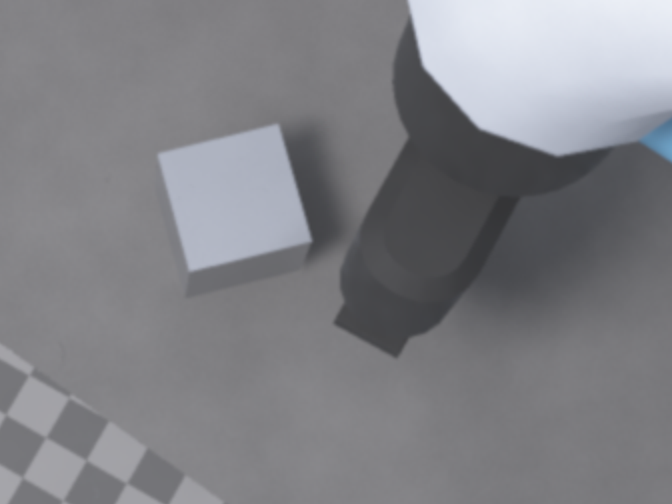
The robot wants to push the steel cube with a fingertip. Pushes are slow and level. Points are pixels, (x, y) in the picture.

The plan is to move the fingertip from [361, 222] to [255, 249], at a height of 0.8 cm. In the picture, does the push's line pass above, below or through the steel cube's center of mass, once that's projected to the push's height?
Below it

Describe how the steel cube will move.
It slides, and turns clockwise by about 45° (seen from above).
